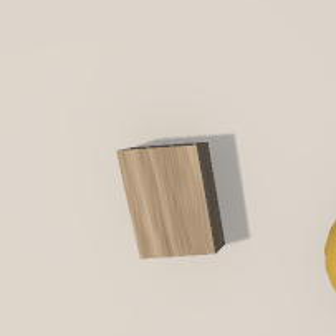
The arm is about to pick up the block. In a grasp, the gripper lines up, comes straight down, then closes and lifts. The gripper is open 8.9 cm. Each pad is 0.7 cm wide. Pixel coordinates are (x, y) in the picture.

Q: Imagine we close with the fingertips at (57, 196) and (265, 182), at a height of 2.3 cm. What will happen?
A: The fingers miss it, and close on air.
